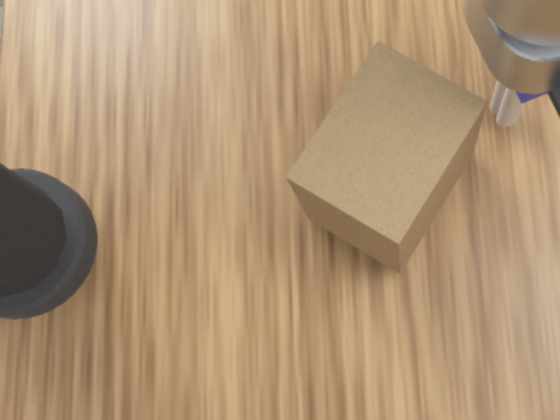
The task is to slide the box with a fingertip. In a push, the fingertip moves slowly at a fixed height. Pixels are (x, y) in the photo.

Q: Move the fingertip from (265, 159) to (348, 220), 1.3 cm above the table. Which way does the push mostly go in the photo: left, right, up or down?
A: right

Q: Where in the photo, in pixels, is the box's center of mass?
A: (389, 165)

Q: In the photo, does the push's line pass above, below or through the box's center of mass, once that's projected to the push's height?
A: Below it

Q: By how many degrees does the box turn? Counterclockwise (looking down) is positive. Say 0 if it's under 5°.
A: 36
